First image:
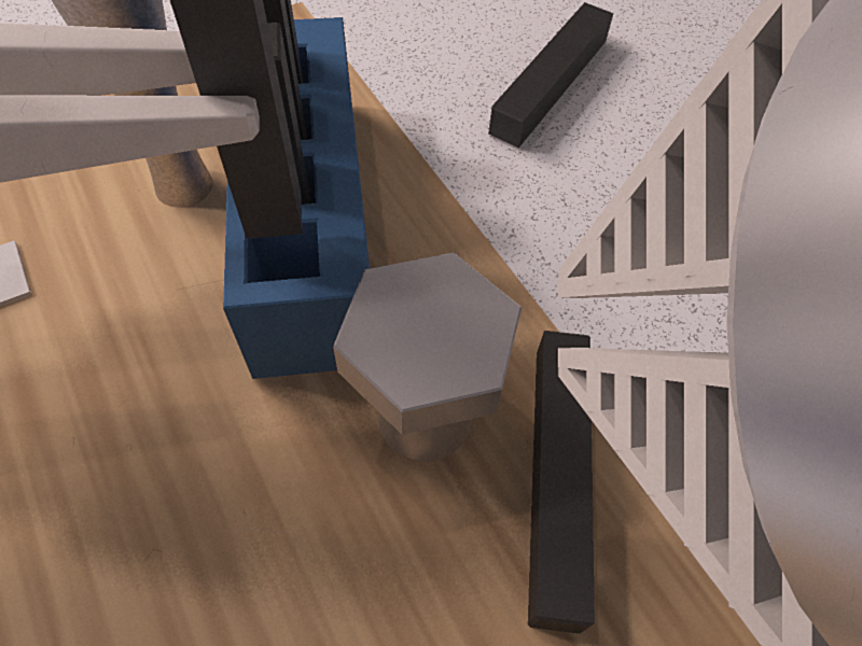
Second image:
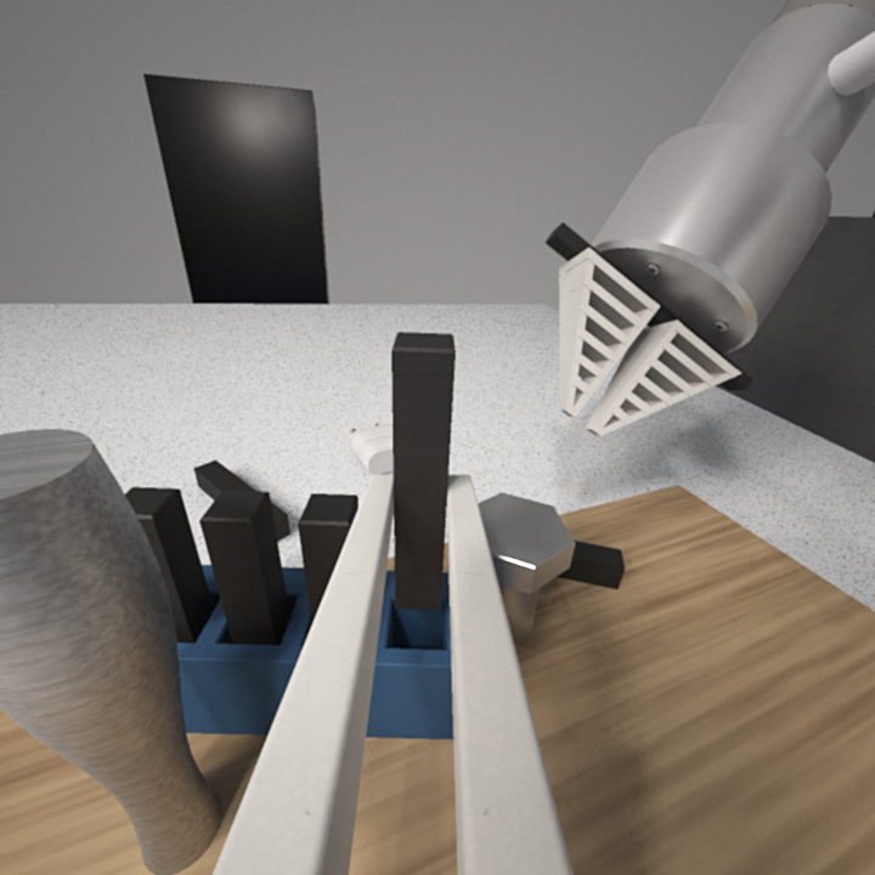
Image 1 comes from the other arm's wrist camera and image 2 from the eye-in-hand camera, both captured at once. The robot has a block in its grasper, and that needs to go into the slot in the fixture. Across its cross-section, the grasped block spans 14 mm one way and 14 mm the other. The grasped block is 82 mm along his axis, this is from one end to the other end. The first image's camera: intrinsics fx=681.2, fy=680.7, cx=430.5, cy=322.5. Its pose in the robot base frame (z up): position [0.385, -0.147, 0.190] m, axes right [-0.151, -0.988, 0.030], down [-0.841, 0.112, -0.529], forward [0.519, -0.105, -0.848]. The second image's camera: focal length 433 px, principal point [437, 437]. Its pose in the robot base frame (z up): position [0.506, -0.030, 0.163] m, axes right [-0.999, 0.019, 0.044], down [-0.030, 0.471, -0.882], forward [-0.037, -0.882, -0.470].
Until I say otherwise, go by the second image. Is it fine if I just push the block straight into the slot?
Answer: Yes. It's lined up and straight, so guide it straight in.
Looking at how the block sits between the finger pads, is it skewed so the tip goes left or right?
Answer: Left
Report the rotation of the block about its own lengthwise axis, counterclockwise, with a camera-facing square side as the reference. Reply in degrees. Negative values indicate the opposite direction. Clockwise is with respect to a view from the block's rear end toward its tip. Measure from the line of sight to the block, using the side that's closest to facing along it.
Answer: -1
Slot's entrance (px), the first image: [282, 249]
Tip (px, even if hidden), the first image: [274, 217]
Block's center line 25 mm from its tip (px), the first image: [255, 143]
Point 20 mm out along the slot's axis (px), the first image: [270, 200]
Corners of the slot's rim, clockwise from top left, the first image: [247, 225], [316, 220], [319, 275], [246, 281]
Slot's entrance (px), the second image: [418, 621]
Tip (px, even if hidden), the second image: [418, 592]
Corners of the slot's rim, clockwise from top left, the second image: [392, 597], [446, 599], [447, 648], [386, 646]
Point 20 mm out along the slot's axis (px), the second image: [419, 578]
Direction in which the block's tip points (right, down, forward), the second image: [-0.04, 0.88, 0.47]
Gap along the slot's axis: 13.5 mm
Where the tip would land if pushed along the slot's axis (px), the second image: [417, 621]
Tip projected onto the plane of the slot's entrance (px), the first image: [282, 249]
